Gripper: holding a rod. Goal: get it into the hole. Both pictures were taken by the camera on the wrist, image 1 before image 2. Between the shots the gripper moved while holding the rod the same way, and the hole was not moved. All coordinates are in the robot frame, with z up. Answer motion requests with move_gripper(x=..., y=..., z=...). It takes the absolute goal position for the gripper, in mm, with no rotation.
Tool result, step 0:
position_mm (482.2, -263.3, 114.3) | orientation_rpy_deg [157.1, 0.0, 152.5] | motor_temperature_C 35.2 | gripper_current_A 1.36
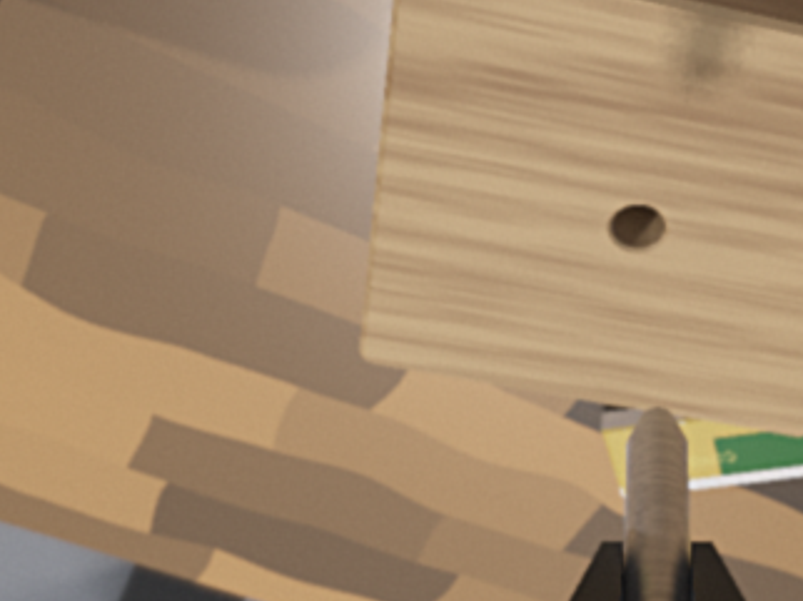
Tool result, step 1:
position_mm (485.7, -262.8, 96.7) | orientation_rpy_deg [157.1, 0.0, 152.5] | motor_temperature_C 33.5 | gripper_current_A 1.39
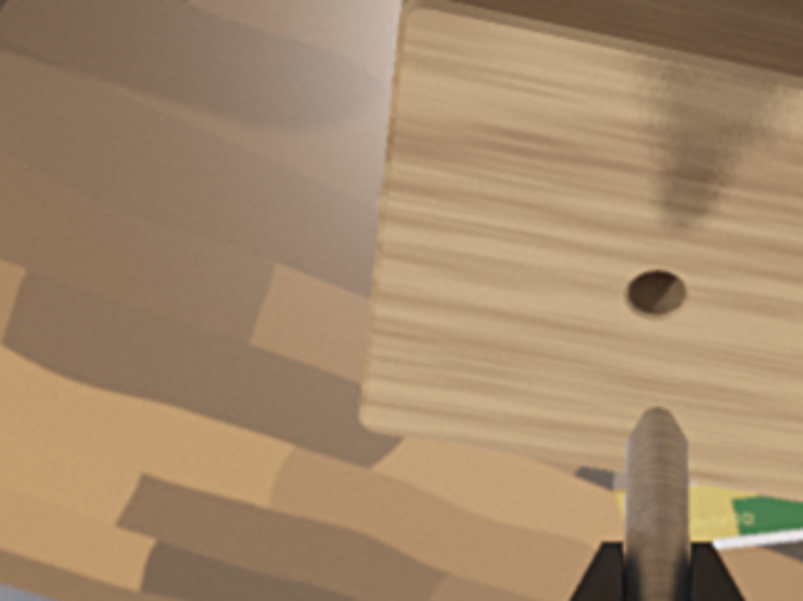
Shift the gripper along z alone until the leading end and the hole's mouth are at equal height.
move_gripper(x=485.7, y=-262.8, z=72.8)
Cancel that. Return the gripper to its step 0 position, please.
move_gripper(x=482.2, y=-263.3, z=114.3)
